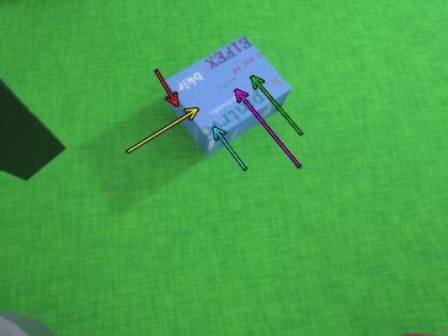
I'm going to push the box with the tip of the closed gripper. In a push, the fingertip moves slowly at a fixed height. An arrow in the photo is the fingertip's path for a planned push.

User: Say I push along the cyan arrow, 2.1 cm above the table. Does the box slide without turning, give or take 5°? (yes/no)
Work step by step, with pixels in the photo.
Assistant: The push goes from [245, 168] to [214, 128].
In the photo, it goes mostly up.
The center of mass is at [225, 96]. Projected to the push's height, it's at [226, 91].
The push's line passes left of the center of mass.
Pushing up, left of the center of mass, turns it clockwise.
Answer: no
